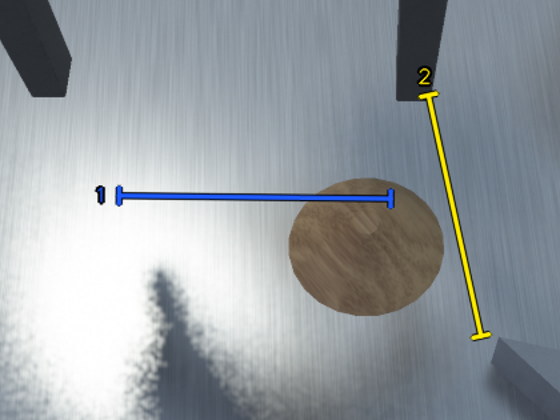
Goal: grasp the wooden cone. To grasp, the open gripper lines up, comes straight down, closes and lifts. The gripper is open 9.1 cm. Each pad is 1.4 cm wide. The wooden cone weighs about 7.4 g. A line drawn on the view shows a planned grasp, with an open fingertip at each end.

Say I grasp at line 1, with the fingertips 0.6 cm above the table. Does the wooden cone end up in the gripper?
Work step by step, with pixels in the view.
Open fingertips: [119, 195] and [390, 198]
Way in: a finger hits the wooden cone at [392, 210].
Answer: No.
